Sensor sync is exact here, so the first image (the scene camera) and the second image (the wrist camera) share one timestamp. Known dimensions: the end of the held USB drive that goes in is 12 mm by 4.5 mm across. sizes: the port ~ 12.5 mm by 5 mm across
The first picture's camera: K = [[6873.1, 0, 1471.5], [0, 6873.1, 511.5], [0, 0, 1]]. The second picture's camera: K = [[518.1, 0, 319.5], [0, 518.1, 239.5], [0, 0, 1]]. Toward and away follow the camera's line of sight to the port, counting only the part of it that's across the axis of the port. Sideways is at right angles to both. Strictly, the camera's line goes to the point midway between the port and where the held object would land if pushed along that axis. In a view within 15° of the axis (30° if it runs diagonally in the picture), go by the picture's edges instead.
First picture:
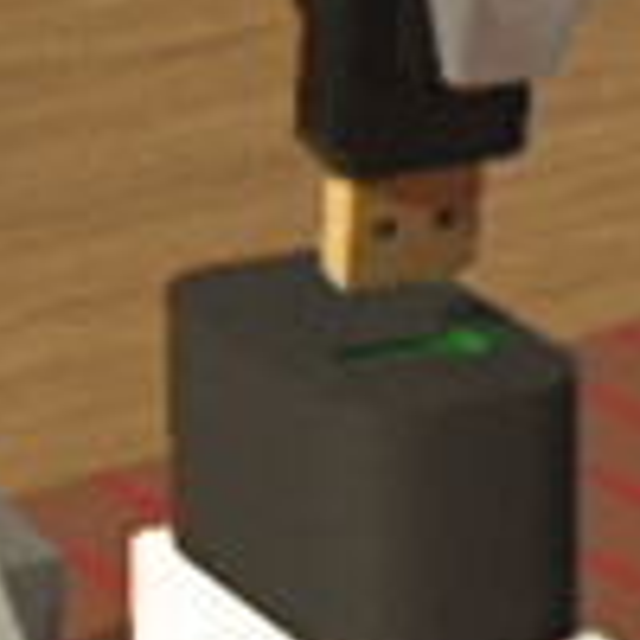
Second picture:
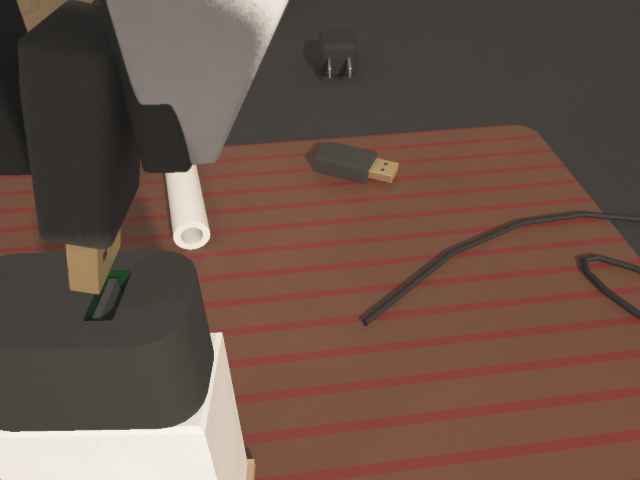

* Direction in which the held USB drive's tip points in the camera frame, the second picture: [-0.24, 0.74, 0.63]
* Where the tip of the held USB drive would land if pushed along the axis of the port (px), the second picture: [107, 296]
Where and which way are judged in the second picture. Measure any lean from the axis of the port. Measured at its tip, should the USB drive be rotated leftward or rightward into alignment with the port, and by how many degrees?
Rightward, 12°
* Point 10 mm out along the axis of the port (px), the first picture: [406, 232]
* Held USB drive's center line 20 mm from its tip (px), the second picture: [91, 165]
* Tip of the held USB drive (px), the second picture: [96, 267]
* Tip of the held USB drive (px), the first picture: [398, 269]
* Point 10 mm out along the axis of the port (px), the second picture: [92, 250]
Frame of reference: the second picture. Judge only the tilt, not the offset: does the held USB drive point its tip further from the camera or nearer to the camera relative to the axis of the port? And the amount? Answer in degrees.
Further, 8°
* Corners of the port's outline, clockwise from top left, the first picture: [325, 350], [463, 329], [489, 346], [351, 367]
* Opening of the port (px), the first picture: [407, 348]
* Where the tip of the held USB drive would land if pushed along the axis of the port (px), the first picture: [399, 349]
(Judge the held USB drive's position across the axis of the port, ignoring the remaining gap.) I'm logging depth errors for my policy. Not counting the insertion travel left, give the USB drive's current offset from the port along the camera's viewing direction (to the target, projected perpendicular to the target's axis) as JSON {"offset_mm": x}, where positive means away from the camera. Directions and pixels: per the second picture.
{"offset_mm": -1}
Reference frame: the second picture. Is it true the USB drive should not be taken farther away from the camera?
No
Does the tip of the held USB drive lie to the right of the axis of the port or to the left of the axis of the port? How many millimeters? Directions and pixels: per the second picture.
0 mm
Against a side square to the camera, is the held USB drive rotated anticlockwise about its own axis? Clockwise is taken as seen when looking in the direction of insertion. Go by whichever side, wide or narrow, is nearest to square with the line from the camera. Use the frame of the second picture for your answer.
No
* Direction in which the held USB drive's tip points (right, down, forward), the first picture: [-0.15, 0.83, 0.53]
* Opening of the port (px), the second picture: [108, 294]
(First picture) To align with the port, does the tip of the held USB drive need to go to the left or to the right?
Right
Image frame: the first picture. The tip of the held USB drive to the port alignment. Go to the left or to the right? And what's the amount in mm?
Right, 1 mm
